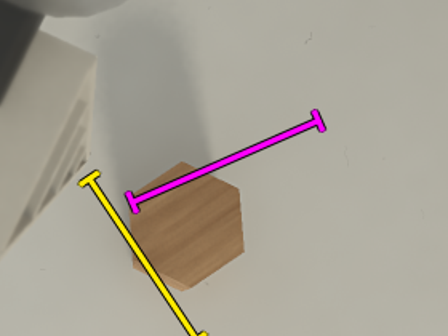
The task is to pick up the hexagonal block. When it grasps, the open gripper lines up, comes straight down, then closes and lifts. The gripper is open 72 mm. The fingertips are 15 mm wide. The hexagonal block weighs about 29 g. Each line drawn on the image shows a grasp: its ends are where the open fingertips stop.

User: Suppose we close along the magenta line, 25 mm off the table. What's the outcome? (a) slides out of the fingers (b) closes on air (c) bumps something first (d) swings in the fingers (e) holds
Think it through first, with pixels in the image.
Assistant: Open fingertips: (132, 202) and (318, 120)
Way in: a finger hits the hexagonal block at (132, 194).
Answer: c
